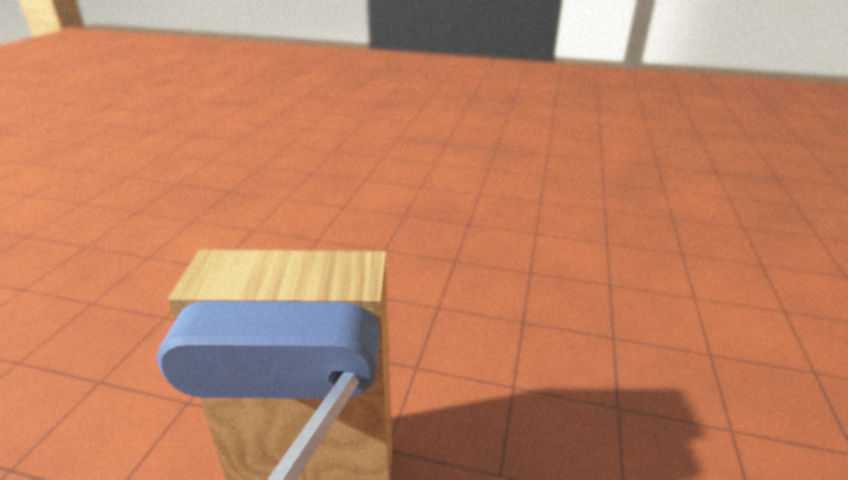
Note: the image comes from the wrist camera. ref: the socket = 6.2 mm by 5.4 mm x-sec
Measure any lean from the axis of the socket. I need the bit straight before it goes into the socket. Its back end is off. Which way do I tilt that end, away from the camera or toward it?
Away from the camera.
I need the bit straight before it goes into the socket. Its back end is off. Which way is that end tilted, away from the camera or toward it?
Toward the camera.
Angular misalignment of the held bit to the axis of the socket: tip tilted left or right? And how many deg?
Right, 16°
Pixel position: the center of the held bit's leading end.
(349, 380)
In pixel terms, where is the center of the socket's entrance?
(339, 378)
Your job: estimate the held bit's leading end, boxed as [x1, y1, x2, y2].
[340, 371, 359, 388]
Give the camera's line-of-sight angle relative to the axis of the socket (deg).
48°
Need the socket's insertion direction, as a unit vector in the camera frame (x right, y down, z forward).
[0.00, -0.54, 0.84]
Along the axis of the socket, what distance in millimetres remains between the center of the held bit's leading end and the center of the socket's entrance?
0.9 mm
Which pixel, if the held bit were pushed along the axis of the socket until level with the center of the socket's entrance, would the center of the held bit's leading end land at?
(350, 377)
